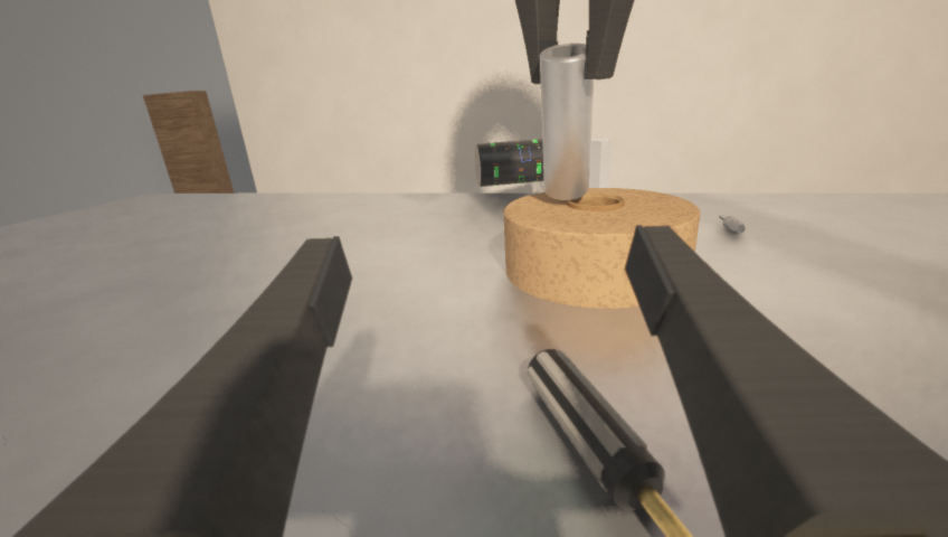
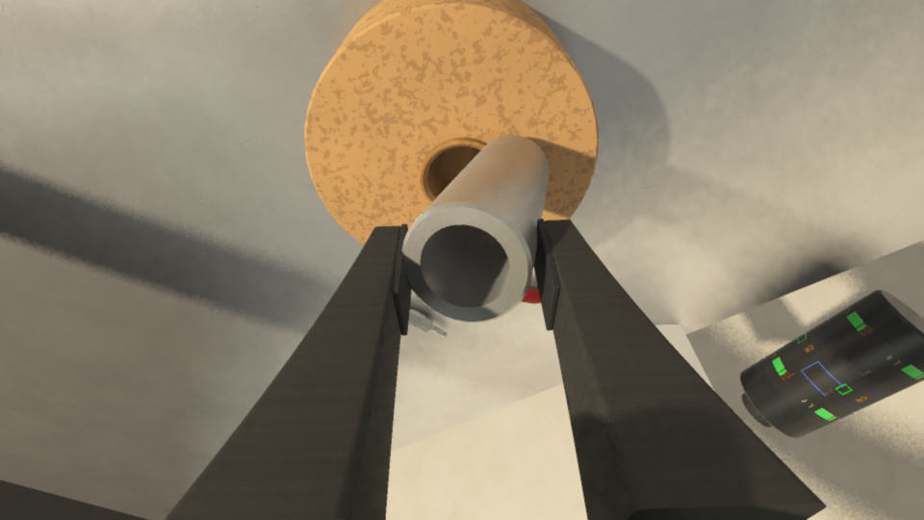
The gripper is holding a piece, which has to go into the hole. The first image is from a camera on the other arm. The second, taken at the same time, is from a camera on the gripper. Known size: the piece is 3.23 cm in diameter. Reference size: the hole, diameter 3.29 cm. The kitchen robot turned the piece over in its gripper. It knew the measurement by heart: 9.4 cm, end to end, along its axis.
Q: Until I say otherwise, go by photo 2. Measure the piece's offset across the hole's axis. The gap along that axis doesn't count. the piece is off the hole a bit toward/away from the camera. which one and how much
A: toward, 5.4 mm
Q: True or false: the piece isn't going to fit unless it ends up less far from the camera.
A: False
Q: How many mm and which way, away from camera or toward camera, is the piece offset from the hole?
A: 5.4 mm toward the camera.
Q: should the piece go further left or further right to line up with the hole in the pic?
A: further left
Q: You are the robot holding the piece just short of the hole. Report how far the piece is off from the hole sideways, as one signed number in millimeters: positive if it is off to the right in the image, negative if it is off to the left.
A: +21.5 mm
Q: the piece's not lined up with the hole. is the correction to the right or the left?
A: to the left
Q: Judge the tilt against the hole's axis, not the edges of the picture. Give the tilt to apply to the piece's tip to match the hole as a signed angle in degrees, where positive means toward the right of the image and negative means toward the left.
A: -11°
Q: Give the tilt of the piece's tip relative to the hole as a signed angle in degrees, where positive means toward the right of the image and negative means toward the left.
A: +11°
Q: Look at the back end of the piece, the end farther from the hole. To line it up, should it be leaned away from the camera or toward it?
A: Away
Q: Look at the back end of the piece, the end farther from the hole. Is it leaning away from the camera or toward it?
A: Toward it
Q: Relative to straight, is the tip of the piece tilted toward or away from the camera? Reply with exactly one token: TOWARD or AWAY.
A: AWAY
